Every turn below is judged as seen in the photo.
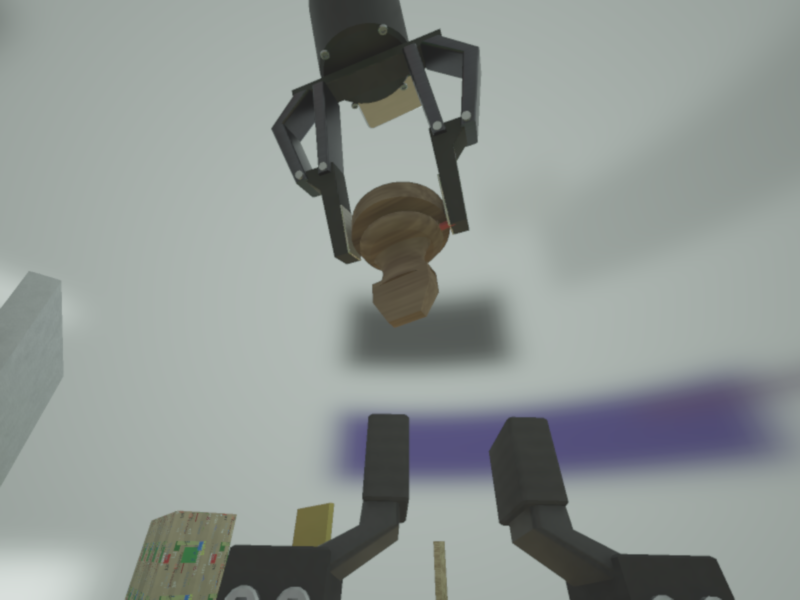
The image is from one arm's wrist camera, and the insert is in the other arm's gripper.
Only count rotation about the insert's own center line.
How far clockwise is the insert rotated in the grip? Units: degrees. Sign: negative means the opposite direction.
-11
